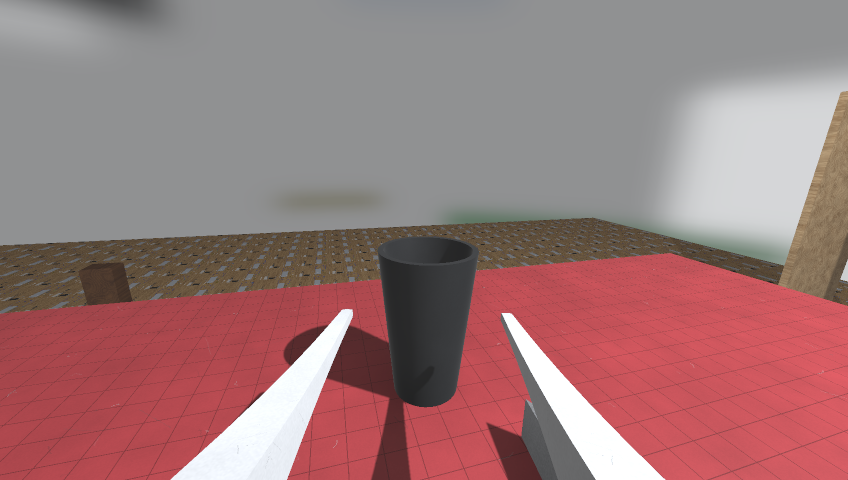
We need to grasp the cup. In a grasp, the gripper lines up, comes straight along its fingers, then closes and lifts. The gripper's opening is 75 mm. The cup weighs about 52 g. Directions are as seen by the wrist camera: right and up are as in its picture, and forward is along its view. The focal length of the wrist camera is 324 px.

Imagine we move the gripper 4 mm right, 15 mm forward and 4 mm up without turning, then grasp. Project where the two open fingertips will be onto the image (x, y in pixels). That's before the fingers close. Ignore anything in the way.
(365, 299) and (501, 302)

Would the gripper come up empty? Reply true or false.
true

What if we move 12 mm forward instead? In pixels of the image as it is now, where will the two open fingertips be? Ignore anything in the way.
(357, 307) and (495, 310)

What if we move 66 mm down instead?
(352, 441) and (500, 445)
